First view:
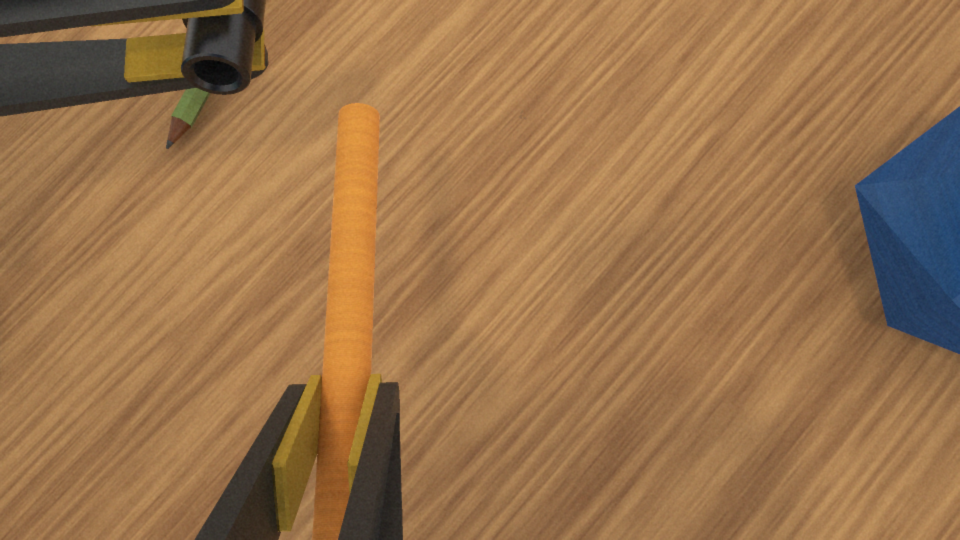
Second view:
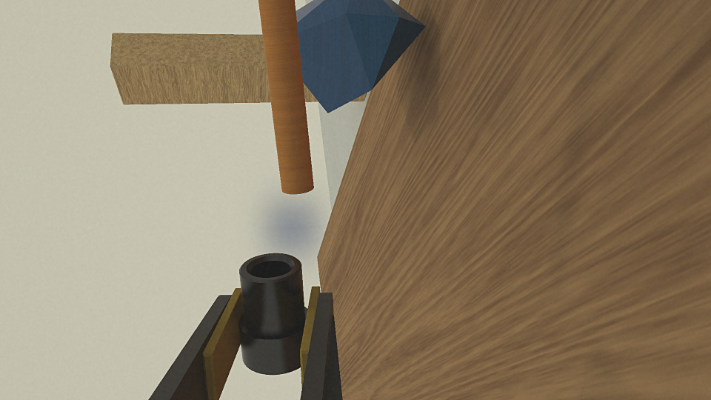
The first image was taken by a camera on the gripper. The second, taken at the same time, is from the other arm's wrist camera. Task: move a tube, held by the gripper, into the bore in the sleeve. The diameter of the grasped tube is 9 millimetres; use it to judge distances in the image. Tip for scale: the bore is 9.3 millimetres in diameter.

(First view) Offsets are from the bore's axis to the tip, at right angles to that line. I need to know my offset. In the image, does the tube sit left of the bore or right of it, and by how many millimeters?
Right of it, 30.9 mm

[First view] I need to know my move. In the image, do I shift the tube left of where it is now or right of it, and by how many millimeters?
Left of it, 30.9 mm

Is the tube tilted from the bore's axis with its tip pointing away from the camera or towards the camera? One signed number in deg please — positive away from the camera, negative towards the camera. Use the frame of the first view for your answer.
+2

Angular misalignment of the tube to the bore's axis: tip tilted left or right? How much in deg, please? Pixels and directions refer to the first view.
Right, 1°

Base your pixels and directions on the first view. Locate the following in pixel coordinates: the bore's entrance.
(215, 76)

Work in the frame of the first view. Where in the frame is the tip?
(359, 115)

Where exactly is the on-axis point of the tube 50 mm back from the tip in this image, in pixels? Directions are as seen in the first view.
(349, 329)

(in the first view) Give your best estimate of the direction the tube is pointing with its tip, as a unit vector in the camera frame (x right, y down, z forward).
[-0.03, -0.90, 0.43]

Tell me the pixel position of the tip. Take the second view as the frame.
(297, 188)

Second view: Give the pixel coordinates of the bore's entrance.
(270, 266)

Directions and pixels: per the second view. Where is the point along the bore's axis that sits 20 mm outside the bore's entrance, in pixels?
(263, 185)

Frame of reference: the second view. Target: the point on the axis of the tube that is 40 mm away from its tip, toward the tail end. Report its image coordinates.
(281, 41)

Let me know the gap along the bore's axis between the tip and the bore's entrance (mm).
8.0 mm

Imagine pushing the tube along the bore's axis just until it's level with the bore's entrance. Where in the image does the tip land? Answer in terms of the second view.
(299, 215)

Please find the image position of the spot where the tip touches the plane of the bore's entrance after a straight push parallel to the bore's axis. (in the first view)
(360, 85)

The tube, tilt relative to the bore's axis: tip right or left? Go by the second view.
Right

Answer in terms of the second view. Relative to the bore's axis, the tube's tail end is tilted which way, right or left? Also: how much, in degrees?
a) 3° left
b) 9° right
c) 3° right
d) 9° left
a
